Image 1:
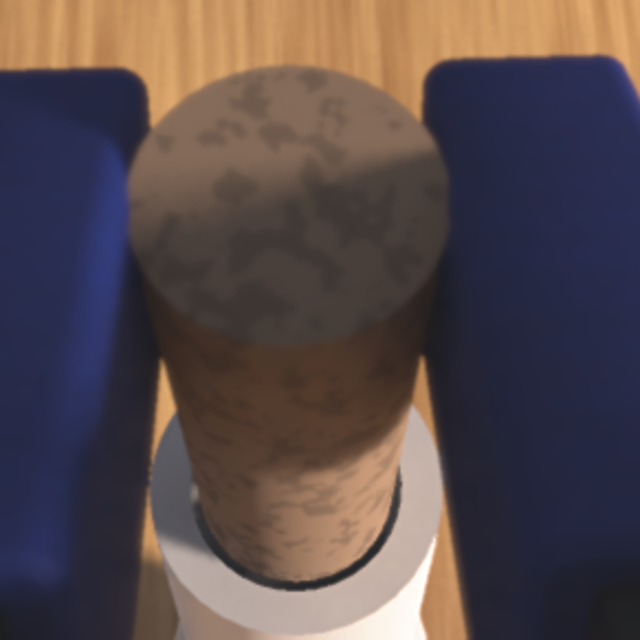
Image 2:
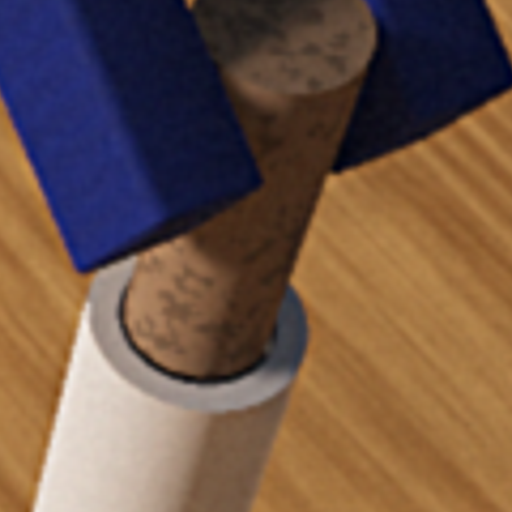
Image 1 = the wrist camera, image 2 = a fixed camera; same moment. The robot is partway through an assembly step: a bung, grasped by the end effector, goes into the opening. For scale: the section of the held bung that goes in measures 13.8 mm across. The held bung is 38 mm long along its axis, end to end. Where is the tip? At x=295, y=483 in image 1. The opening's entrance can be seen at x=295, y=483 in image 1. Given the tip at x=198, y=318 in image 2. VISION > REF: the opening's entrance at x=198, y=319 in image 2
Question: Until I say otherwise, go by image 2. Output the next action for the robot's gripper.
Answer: It's lined up and straight, so slide it straight in.
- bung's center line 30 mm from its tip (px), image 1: x=290, y=275
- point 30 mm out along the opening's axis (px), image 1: x=290, y=273
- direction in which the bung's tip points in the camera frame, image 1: [0.01, 0.56, 0.83]
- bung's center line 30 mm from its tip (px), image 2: x=264, y=88
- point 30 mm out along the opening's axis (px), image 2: x=265, y=91
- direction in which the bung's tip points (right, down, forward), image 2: [-0.12, 0.53, 0.84]
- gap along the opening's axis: 0.2 mm
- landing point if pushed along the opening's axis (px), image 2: x=197, y=319
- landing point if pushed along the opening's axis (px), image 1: x=295, y=484
